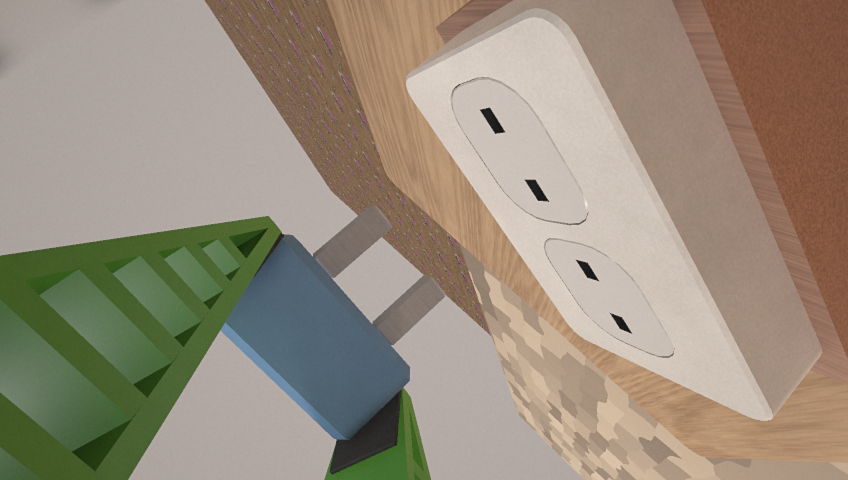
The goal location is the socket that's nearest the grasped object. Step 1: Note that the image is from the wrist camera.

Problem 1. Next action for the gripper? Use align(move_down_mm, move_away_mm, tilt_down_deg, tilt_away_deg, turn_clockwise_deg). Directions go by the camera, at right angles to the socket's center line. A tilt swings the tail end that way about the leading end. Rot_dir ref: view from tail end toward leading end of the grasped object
align(0.3, 0.1, 1, 0, 0)

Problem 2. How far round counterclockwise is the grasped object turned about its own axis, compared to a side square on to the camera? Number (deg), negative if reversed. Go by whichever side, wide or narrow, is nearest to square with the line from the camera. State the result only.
-20.6

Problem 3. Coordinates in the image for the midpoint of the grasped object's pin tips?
[410, 250]

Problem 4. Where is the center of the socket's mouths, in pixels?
[515, 156]

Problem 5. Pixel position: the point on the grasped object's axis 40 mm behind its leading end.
[275, 370]

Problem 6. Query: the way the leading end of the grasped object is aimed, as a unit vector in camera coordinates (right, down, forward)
[0.73, -0.65, 0.22]

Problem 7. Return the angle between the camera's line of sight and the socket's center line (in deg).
63.5°

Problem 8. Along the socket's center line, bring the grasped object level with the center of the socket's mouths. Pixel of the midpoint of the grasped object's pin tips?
[514, 156]

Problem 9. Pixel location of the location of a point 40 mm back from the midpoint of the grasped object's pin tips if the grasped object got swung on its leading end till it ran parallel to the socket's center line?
[277, 371]
